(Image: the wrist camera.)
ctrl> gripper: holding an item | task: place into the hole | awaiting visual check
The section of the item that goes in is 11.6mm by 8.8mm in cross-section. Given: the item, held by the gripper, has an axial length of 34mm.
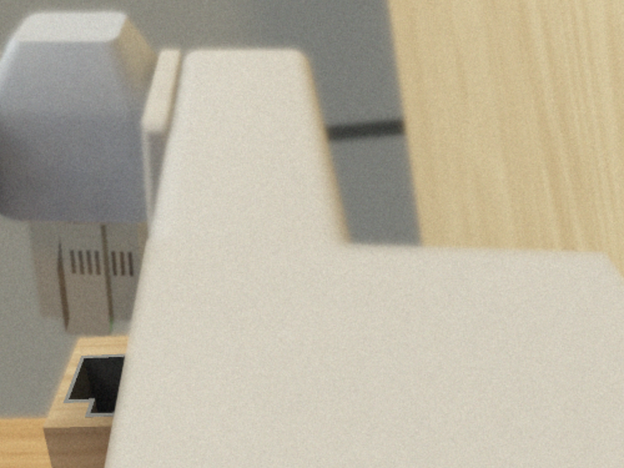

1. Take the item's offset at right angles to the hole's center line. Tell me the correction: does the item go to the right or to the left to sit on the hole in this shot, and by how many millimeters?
To the right, 1 millimeter
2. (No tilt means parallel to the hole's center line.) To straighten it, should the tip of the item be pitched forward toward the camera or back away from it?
The tip should be pitched forward toward the camera.
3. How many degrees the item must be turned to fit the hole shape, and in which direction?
2° clockwise
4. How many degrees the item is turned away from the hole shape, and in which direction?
2° counterclockwise
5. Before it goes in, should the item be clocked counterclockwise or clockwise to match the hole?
clockwise
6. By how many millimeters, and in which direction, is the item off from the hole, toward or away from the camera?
3 mm toward the camera
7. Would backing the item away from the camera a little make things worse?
No
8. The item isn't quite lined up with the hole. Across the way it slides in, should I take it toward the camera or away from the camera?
away
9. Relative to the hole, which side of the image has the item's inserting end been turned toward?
Left
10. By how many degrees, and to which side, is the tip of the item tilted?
4° to the left
